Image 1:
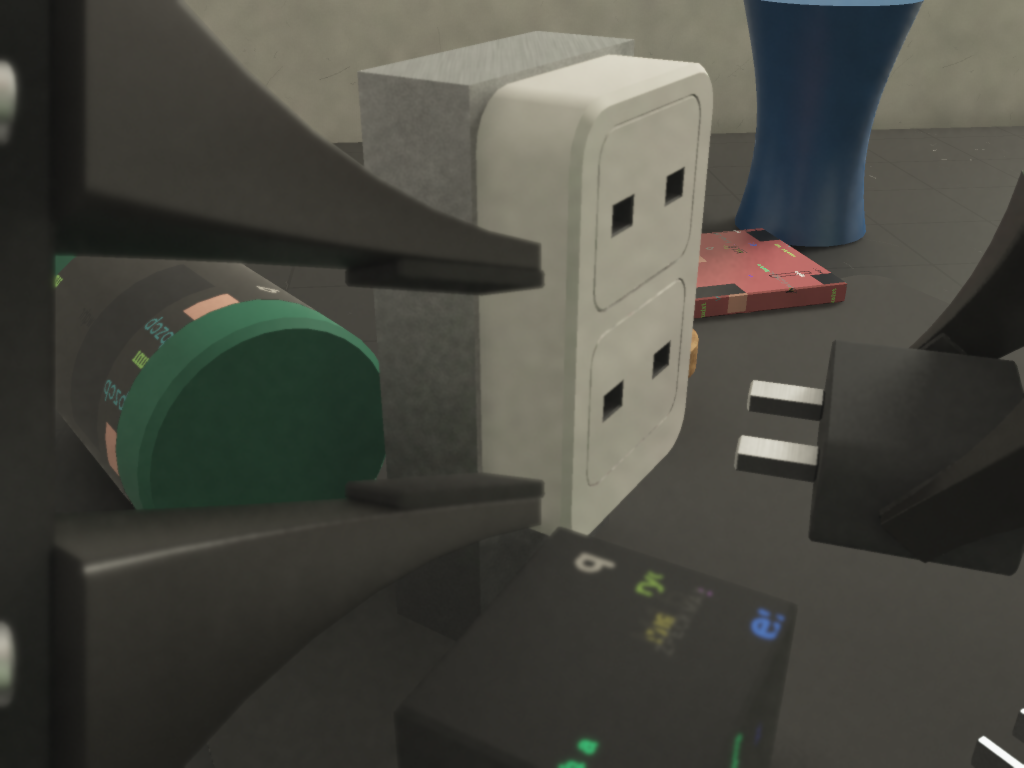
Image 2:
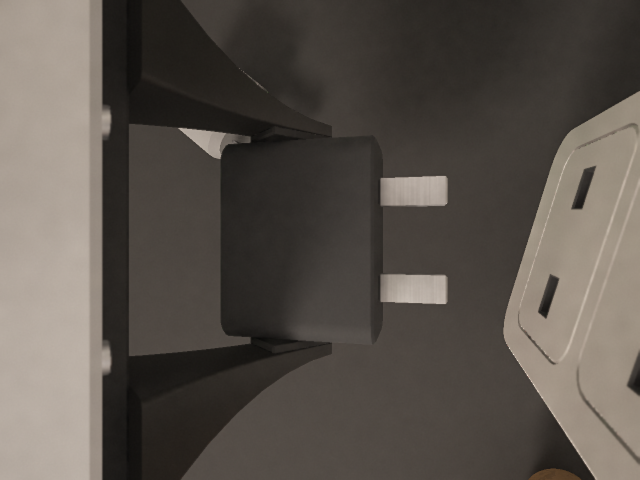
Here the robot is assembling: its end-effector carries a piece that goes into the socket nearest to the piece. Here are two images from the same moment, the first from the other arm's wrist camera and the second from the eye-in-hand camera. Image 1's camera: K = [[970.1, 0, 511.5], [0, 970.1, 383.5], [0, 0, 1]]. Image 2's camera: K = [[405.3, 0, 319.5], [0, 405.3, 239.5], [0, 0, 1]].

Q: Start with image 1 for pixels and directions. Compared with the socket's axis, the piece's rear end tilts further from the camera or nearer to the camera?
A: further
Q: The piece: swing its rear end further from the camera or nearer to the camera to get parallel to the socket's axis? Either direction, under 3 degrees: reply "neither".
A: nearer
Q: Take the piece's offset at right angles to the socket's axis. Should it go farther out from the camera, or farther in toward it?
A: Farther in toward the camera, 7.9 mm.
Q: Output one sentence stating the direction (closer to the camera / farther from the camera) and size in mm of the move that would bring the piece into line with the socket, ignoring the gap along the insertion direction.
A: Move it 7.9 mm closer to the camera.
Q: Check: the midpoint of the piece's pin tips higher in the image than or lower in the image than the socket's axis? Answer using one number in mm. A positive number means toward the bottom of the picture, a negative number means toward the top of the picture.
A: 2.6
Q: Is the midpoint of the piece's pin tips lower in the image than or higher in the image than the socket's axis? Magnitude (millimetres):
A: lower, 2.6 mm
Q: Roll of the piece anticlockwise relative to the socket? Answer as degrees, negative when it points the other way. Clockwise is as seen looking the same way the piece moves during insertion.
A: 3
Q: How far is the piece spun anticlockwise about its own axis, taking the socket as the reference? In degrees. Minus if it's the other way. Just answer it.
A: 3
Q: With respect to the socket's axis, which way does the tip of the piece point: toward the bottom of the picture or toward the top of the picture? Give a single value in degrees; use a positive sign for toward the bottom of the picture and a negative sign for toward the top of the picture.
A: 8
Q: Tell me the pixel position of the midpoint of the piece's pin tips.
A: (742, 422)
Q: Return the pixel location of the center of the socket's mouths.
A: (638, 379)
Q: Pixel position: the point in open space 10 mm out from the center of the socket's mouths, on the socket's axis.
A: (683, 392)
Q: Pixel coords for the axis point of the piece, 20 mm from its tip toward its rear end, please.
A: (846, 437)
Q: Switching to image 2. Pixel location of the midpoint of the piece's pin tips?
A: (447, 239)
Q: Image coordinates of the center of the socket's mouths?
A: (565, 243)
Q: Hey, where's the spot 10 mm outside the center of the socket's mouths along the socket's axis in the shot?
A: (512, 230)
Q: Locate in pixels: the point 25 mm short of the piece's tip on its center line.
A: (338, 239)
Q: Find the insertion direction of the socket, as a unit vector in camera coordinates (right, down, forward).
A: [0.94, 0.26, -0.22]
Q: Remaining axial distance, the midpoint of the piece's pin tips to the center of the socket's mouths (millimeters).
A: 21.2 mm
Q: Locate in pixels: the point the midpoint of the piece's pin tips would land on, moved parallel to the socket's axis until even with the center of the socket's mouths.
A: (547, 266)
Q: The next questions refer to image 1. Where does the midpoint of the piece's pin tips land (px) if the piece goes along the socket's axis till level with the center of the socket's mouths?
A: (648, 395)
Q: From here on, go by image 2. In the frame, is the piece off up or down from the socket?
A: down
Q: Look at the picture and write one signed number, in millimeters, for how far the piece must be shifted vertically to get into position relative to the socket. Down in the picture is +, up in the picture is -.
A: -5.5 mm
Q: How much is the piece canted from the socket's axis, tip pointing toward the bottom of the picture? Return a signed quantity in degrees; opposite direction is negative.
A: -15
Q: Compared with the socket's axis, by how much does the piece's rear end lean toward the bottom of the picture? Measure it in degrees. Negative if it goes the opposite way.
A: 15
